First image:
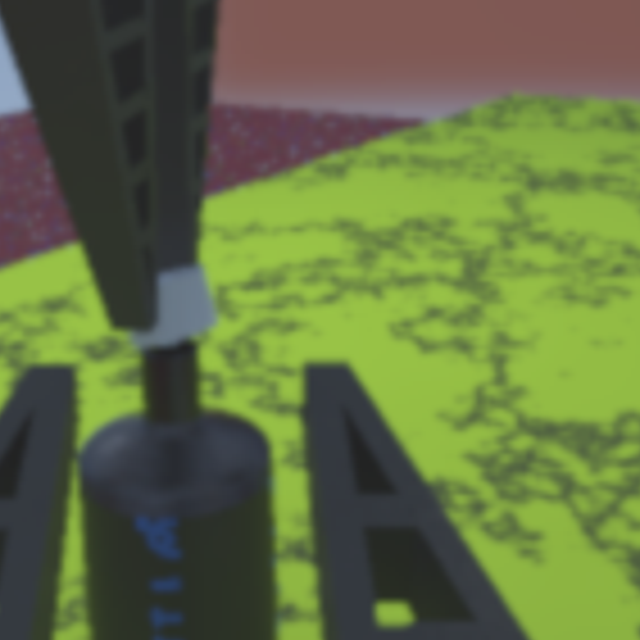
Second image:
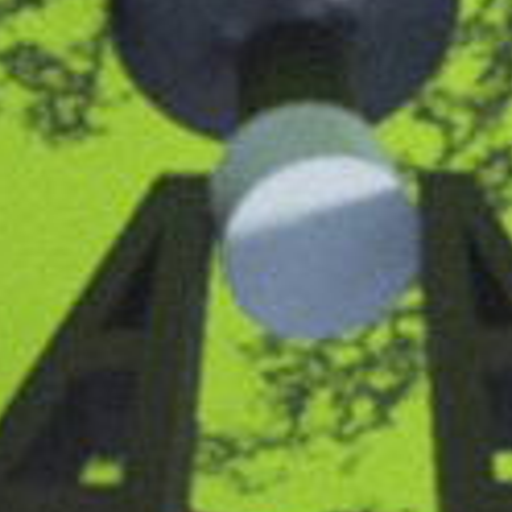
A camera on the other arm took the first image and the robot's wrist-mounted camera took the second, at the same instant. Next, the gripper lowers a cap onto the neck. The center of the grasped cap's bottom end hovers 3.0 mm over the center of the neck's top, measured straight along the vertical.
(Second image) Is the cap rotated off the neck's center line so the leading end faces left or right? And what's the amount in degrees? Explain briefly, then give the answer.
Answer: Leading end at x=300, y=188
10 mm back along its center line: x=319, y=239
If it were straight, that would be at x=308, y=263
The difference has a component of 13.7 px right
At about 10.67 px/mm, that's 13.7 / 10.67 = 1.3 mm
Its rear end leans asin(1.3 / 10) = 7° that way, so its leading end points left
Final answer: Left, 7 degrees
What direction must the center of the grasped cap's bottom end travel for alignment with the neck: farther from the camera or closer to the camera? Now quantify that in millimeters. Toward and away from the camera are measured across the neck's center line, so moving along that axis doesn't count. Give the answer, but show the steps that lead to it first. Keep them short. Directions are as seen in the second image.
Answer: The second image: leading end at x=300, y=188, neck at x=301, y=155
The first image: leading end at x=175, y=334, neck at x=169, y=346
Let g be the gap along the axis, d the offset away from the second image's camera, and s the offset to the right in the second image
s ≈ -0.5 mm
In the second image it looks 3.2 mm out along the axis: 0.68 g + 0.73 d = 3.2
In the first image it looks 2.4 mm out along the axis: 0.93 g - 0.12 d + 0.35 s = 2.4
Solving: g = 3.0 mm, d = 1.6 mm
Final answer: Closer, 1.6 mm
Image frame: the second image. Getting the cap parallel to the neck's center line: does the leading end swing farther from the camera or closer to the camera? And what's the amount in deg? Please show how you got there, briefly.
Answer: Leading end at x=300, y=188
10 mm back along its center line: x=319, y=239
If it were straight, that would be at x=308, y=263
The difference has a component of 19.6 px closer to the camera
At about 7.51 px/mm, that's 19.6 / 7.51 = 2.6 mm
Its rear end leans asin(2.6 / 10) = 15° that way, so its leading end points farther from the camera
Final answer: Closer, 15 degrees
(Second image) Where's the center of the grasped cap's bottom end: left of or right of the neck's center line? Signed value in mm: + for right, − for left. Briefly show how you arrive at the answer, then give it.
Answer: Leading end at x=300, y=188, neck at x=301, y=155
Gap along the axis ≈ 3.0 mm
Pushed straight on, it lands at x=298, y=167
Its miss has a component of 4.9 px left
Scale that way ≈ 9.73 px/mm
Offset = 4.9 / 9.73 = 0.5 mm
Final answer: -0.5
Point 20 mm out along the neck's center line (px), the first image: x=164, y=255
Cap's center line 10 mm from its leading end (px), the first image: x=163, y=288
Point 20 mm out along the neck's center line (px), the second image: x=318, y=310
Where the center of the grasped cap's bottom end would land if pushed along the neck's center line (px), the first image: x=175, y=347
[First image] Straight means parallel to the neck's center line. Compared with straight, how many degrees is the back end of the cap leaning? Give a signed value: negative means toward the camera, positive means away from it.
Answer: +12°
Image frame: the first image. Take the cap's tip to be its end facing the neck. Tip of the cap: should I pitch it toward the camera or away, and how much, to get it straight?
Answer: Away, 12°
